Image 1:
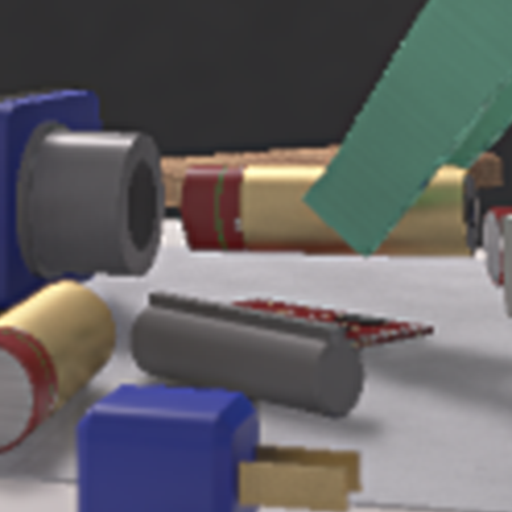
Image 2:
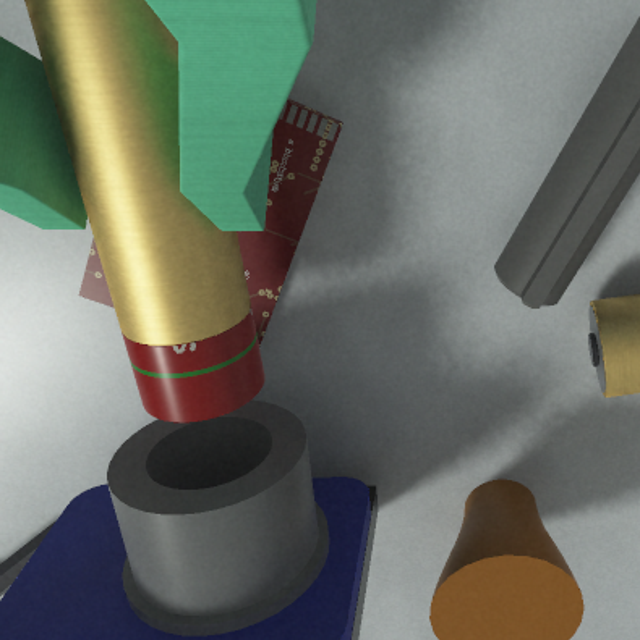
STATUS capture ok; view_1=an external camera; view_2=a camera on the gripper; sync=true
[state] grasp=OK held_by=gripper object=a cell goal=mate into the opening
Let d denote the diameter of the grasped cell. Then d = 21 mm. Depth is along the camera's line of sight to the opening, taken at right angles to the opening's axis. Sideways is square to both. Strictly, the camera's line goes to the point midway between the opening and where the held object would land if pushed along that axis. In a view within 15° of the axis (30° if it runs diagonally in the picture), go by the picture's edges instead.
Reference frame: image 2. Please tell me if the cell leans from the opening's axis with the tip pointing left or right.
Right
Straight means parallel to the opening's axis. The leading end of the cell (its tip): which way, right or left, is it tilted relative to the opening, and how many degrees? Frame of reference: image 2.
Right, 2°
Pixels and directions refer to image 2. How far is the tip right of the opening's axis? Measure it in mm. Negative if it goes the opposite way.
1
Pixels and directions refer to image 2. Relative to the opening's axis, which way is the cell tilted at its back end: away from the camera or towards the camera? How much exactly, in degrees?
1 degree towards
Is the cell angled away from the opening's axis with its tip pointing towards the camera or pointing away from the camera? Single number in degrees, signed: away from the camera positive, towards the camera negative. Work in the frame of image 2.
1
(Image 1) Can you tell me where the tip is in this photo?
[191, 208]
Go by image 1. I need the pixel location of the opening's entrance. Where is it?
[142, 205]
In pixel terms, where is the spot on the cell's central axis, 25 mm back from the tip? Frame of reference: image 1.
[288, 210]
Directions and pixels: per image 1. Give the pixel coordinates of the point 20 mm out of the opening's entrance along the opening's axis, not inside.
[217, 209]
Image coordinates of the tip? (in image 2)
[205, 389]
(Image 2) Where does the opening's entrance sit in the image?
[210, 450]
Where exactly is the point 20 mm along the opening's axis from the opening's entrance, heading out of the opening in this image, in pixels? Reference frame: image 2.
[192, 360]
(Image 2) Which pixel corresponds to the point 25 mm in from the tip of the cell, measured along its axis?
[175, 265]
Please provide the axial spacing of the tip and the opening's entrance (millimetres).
14
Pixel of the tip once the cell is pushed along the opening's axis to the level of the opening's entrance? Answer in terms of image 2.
[217, 450]
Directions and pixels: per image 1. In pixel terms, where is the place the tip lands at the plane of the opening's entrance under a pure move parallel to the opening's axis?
[140, 206]
